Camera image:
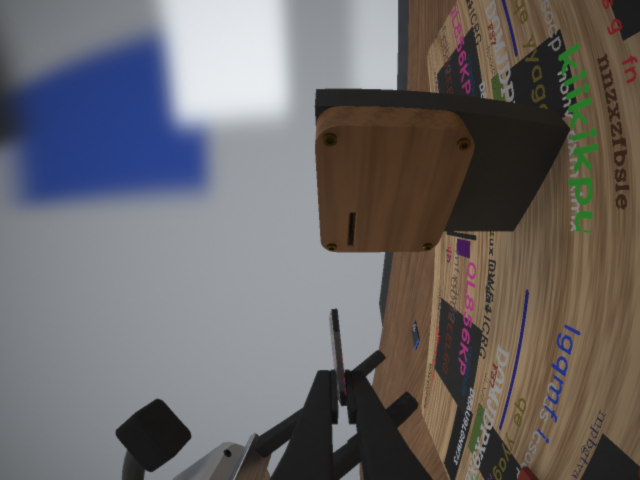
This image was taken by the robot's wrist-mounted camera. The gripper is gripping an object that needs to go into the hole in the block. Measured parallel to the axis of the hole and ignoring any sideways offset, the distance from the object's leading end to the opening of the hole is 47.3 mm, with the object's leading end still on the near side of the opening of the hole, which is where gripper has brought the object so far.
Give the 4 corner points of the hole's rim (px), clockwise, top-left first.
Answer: (349, 213), (356, 213), (353, 245), (348, 245)
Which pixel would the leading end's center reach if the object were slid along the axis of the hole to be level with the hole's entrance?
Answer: (332, 214)
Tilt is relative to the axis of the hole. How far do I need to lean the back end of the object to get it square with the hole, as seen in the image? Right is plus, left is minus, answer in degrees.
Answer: -5°
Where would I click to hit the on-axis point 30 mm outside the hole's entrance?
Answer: (354, 286)
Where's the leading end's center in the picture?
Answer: (332, 313)
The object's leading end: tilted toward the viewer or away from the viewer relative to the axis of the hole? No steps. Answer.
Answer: Toward
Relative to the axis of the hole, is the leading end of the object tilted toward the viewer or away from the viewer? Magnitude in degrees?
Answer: Toward, 17°
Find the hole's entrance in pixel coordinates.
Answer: (351, 230)
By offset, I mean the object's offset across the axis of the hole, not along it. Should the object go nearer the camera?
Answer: No
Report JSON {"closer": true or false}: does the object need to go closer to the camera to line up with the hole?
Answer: {"closer": false}
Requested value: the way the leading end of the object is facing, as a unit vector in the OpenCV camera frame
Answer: [-0.09, -0.94, 0.34]
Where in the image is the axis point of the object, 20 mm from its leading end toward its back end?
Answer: (338, 368)
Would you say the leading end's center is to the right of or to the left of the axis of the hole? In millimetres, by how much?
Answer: Left, 8.5 mm
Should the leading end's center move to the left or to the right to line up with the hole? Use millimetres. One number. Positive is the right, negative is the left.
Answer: 8.5
